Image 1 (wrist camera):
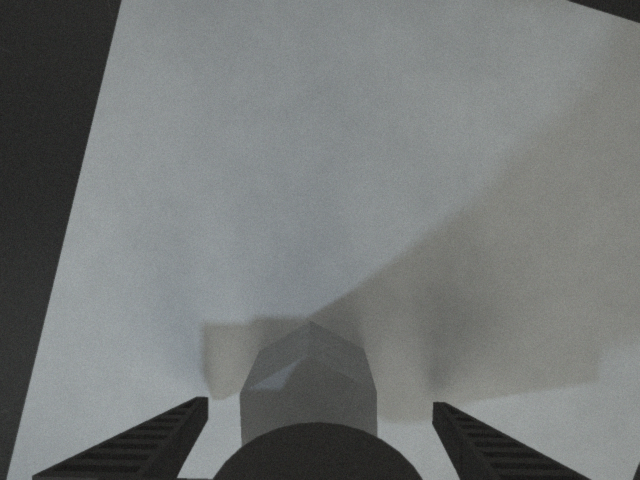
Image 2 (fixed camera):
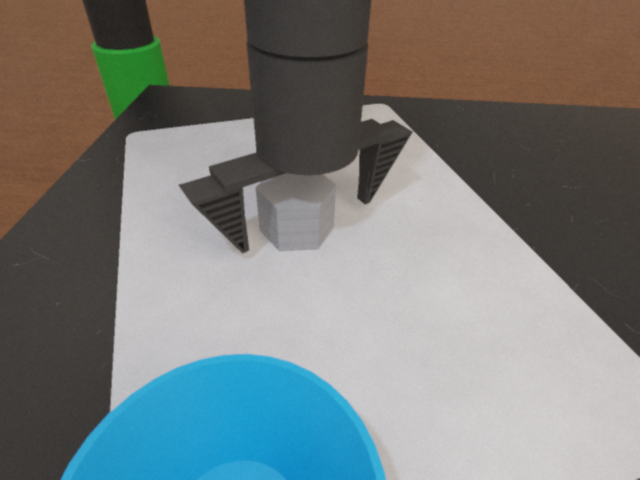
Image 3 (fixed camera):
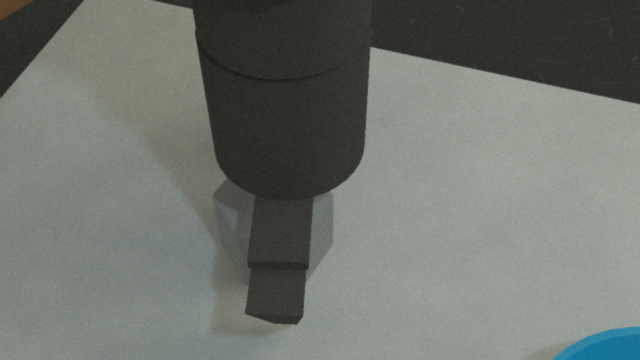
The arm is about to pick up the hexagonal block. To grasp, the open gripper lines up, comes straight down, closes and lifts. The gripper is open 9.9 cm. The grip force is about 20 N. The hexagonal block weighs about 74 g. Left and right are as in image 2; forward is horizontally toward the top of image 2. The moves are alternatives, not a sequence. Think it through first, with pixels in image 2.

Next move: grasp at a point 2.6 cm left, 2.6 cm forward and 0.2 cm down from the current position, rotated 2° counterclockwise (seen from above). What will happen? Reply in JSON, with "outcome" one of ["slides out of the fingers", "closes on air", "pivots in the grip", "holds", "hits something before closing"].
Open fingertips: (216, 225) and (325, 183)
Their height above the table: 0.8 cm
Way in: clear.
The fingers overlap it by 3.1 cm from their tips.
They meet a corner or a slope.
That's too steep for friction to hold.
Answer: {"outcome": "slides out of the fingers"}

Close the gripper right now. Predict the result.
Open fingertips: (246, 246) and (360, 201)
Their height above the table: 1.0 cm
Way in: clear.
The fingers overlap it by 2.9 cm from their tips.
Width at the pads: 4.9 cm
Once gripped, the pads press on it head-on.
Weight: about 74 g
Center of mass: (296, 208), 0.9 cm horizontally from the middle of where it's gripped
The pads can hold that.
Answer: It's held firmly, and lifts cleanly.

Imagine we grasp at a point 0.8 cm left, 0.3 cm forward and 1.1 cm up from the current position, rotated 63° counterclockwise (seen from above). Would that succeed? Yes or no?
Open fingertips: (292, 171) and (302, 256)
Their height above the table: 2.1 cm
Way in: clear.
The fingers overlap it by 1.8 cm from their tips.
Width at the pads: 4.8 cm
Once gripped, the pads press on it head-on.
Weight: about 74 g
Center of mass: (296, 208), 0.0 cm horizontally from the middle of where it's gripped
The pads can hold that.
Answer: Yes
